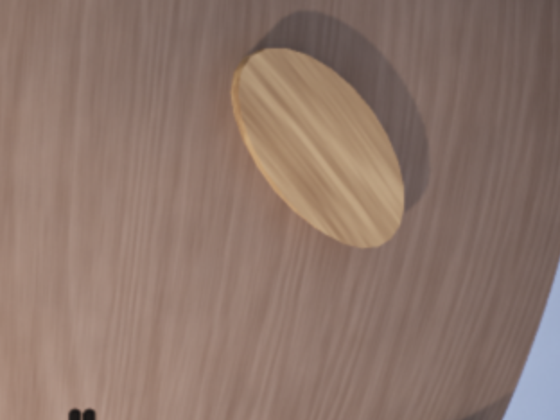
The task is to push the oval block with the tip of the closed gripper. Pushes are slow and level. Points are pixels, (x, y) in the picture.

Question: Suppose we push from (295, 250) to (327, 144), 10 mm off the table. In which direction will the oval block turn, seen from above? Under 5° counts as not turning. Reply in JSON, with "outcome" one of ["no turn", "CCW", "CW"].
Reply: {"outcome": "no turn"}
